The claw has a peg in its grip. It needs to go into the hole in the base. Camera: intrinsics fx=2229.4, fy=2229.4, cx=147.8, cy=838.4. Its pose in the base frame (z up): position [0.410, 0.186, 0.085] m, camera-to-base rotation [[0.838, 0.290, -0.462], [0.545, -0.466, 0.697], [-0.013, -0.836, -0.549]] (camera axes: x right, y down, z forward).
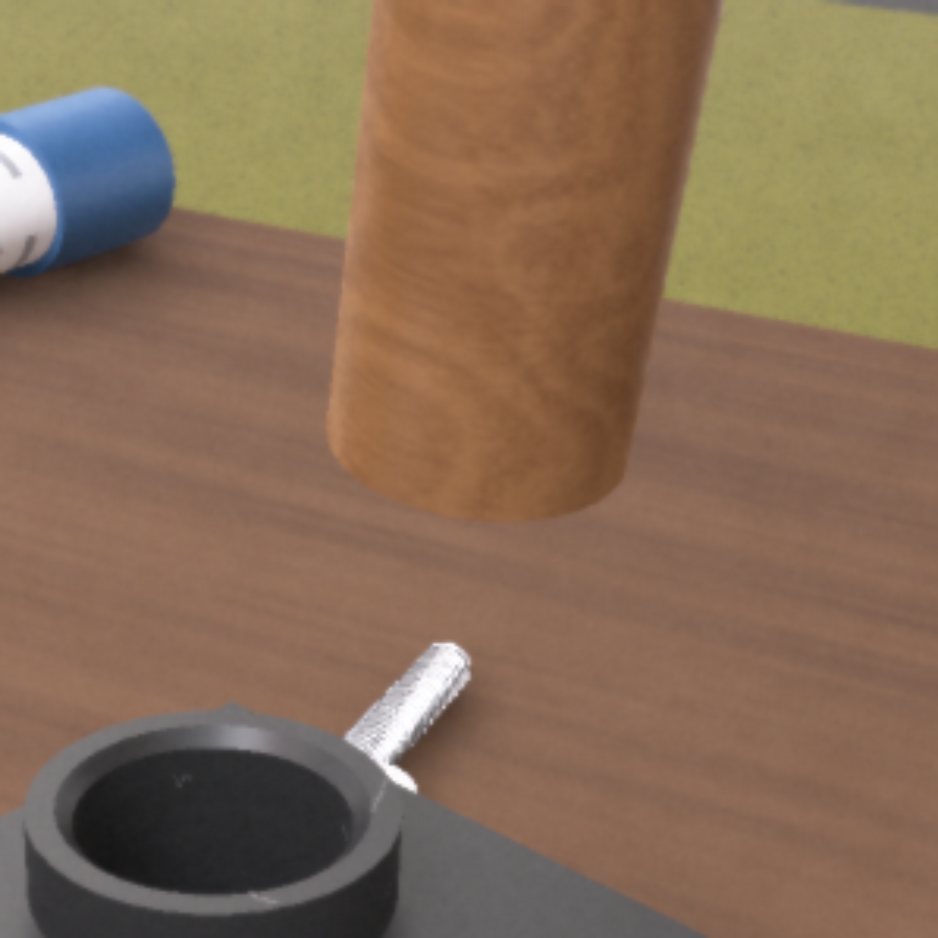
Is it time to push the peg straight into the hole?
No. Tilt the peg's tail end 4° left and 7° away from the camera, pivoting on its lower end. Move the peg 16.6 mm left and 4.7 mm toward the camera. Then guide it straight in.
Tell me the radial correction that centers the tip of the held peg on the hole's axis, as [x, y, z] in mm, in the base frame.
[-12.5, -11.9, 0.0]
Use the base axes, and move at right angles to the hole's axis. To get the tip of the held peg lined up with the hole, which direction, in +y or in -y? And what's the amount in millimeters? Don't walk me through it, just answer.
11.9 mm -y
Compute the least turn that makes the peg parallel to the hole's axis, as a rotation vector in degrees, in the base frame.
[-4, -7, 0]
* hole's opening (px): (212, 805)
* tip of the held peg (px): (476, 441)
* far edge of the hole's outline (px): (221, 733)
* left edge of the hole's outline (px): (72, 799)
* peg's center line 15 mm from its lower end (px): (511, 221)
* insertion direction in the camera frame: [0.01, 0.84, 0.55]
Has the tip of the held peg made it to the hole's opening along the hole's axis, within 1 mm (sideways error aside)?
no
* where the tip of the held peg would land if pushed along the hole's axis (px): (452, 778)
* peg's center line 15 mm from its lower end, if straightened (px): (493, 209)
